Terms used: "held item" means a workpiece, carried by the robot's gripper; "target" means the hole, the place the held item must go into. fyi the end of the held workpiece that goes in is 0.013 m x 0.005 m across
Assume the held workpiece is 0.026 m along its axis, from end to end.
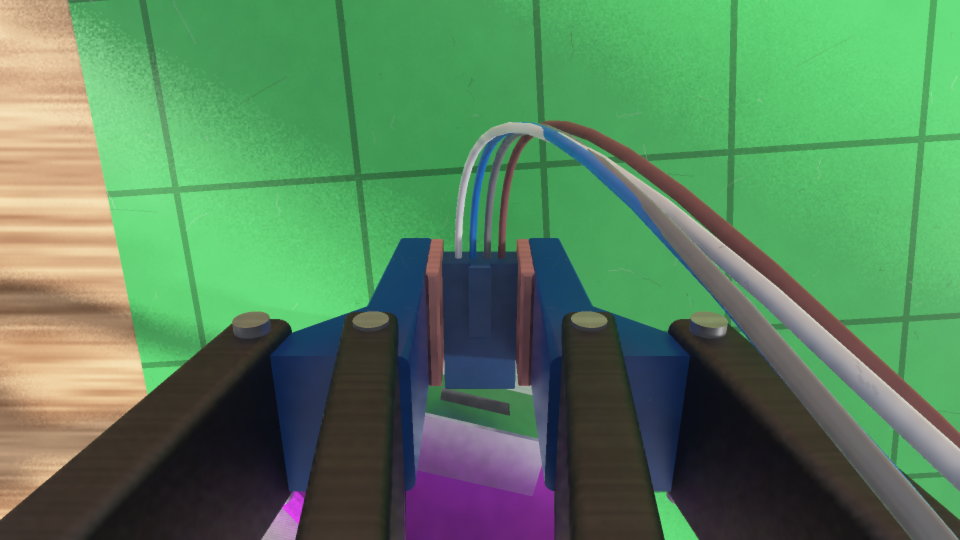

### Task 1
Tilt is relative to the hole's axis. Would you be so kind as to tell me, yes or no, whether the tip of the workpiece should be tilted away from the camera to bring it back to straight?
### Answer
No
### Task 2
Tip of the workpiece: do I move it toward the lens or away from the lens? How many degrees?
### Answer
Toward the lens, 10.7°
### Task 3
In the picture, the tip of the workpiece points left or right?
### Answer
right
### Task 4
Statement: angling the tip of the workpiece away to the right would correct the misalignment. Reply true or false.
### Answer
false
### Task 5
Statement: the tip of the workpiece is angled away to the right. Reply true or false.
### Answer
true
